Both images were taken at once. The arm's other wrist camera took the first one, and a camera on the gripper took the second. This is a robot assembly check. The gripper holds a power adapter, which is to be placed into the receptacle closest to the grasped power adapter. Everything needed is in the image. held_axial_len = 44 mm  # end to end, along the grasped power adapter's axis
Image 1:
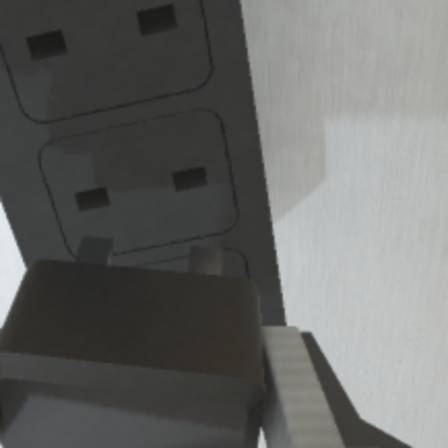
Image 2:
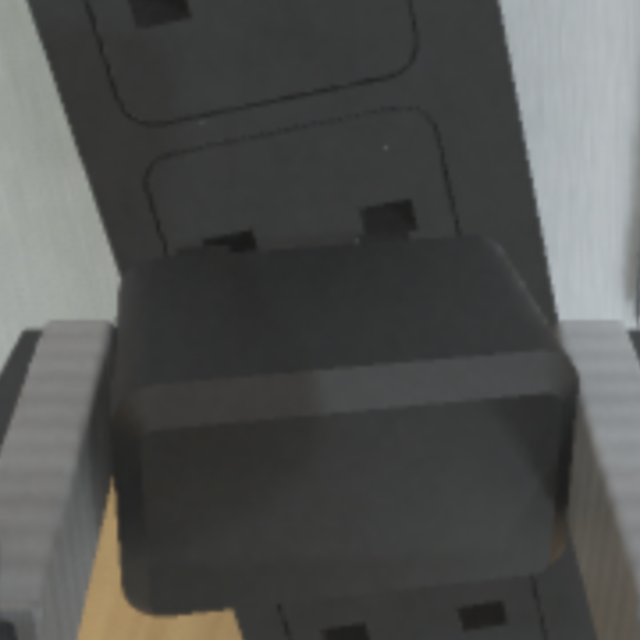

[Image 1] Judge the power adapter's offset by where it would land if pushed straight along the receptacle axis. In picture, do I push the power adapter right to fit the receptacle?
No

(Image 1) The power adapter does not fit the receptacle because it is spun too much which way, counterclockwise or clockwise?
clockwise

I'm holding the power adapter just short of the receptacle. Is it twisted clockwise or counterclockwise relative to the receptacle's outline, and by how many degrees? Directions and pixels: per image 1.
Clockwise, 13 degrees.

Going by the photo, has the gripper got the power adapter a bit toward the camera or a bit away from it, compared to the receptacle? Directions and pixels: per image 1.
A bit away from the camera, 6 mm.

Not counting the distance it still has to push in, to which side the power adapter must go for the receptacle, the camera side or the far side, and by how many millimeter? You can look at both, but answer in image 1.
To the camera side, 6 mm.

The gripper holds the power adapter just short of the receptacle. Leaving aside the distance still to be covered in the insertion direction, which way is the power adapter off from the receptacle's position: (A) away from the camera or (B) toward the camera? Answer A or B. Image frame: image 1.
A

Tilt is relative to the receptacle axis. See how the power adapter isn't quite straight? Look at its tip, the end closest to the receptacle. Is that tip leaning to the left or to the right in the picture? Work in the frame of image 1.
Right

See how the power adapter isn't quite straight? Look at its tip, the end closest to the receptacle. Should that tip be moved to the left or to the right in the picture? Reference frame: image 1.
Left

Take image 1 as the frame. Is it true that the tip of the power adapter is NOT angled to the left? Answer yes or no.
yes

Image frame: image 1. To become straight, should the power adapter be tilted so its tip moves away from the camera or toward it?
It should be tilted so its tip moves away from the camera.

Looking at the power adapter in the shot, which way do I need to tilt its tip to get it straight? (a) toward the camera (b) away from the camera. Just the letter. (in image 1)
b

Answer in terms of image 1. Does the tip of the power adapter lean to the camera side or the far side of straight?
It leans to the camera side, by 2°.
